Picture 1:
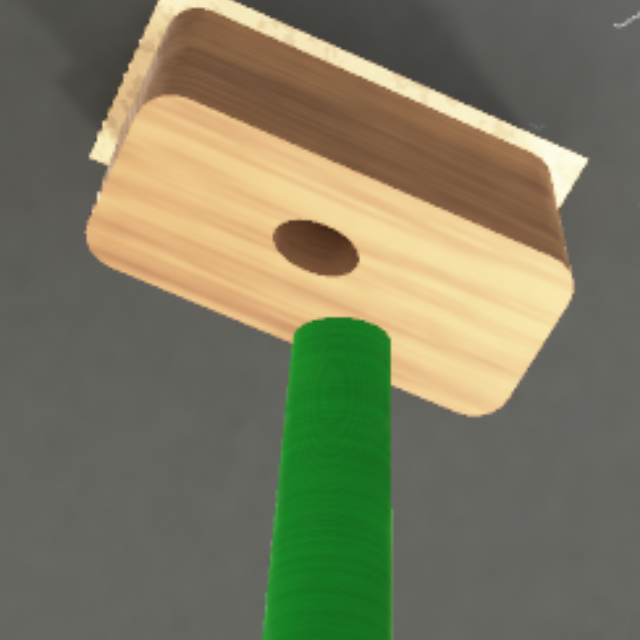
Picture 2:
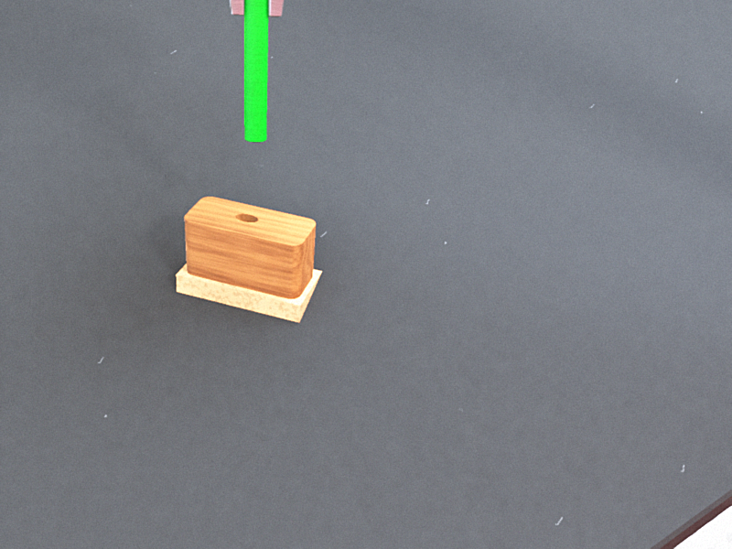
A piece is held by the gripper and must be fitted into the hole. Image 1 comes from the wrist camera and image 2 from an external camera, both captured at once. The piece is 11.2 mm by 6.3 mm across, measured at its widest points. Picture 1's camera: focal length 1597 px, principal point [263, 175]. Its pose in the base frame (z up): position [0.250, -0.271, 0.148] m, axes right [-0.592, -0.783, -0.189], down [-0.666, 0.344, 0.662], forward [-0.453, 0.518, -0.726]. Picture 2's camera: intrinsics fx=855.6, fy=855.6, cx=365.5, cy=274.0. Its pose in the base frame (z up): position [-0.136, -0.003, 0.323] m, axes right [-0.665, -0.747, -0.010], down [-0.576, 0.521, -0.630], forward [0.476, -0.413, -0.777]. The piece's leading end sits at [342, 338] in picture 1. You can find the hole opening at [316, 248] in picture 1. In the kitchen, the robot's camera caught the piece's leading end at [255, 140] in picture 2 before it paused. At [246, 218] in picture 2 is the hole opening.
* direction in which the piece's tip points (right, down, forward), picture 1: [0.07, -0.44, 0.89]
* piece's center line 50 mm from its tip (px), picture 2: [256, 44]
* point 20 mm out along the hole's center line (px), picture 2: [246, 184]
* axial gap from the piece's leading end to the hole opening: 40.2 mm
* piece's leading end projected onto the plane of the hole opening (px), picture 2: [255, 208]
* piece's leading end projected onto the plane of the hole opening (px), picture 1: [349, 181]
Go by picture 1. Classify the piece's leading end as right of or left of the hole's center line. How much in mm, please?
right, 4.0 mm
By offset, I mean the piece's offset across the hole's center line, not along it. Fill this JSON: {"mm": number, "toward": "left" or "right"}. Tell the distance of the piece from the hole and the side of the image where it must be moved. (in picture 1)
{"mm": 4.0, "toward": "left"}
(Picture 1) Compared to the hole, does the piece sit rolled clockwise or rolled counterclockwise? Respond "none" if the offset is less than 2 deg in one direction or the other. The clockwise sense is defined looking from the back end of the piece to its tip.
counterclockwise
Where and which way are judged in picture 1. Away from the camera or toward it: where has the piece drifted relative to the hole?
Toward it
